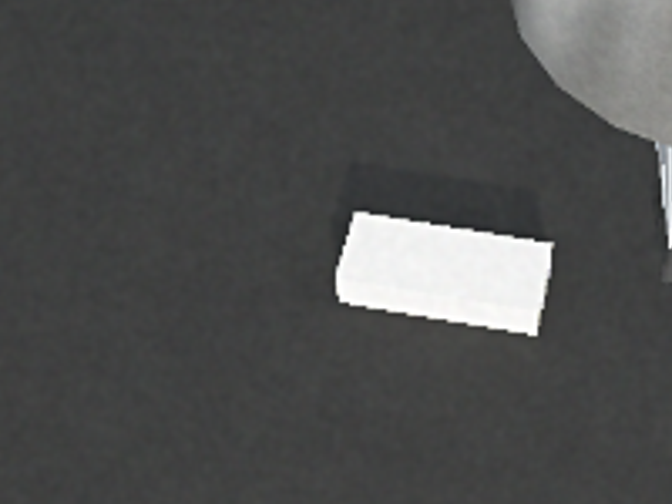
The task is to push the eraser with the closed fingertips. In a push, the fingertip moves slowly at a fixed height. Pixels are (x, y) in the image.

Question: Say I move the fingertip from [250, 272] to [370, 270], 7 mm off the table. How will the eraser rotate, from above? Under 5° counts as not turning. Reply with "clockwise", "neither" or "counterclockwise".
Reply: neither
